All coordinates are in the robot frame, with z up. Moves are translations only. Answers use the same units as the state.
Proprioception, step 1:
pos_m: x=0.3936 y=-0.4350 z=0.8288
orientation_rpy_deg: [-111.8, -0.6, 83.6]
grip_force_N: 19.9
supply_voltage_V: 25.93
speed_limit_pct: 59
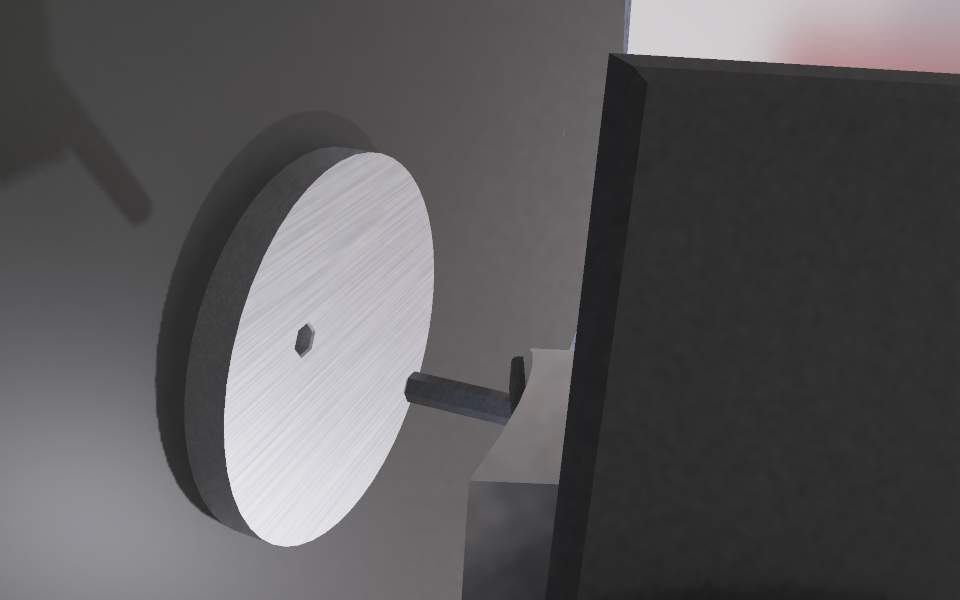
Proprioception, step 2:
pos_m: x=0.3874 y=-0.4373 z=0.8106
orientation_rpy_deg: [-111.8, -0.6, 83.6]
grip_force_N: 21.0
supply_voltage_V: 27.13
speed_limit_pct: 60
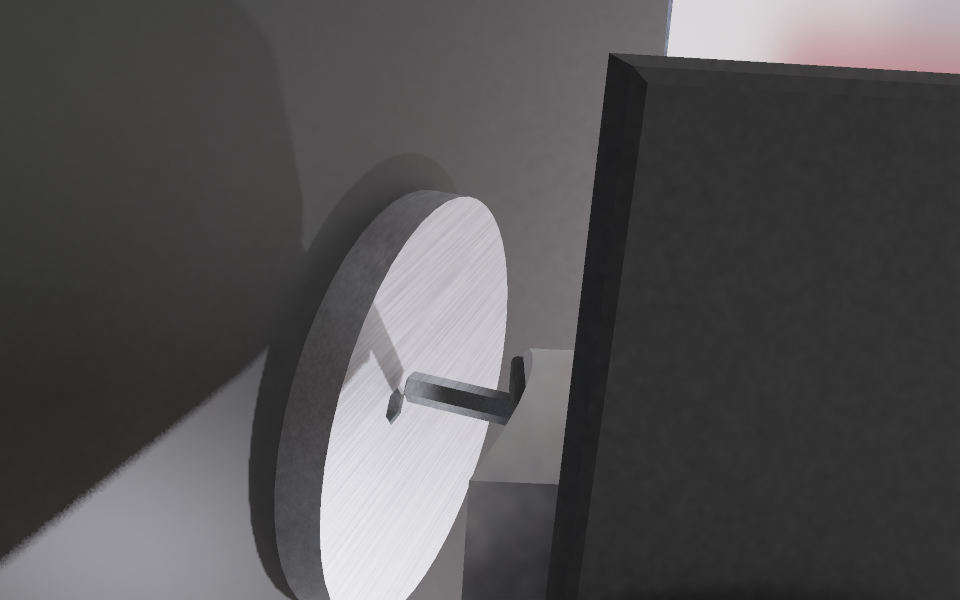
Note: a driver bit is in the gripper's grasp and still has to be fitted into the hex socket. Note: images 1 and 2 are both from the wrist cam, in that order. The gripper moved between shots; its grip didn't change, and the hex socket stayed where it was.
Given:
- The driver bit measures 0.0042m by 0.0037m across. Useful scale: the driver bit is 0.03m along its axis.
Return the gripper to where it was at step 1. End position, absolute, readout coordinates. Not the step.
x=0.3936 y=-0.4350 z=0.8288
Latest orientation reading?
[-111.8, -0.6, 83.6]
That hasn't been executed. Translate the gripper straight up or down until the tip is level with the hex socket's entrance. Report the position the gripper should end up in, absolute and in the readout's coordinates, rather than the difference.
x=0.3874 y=-0.4373 z=0.8092
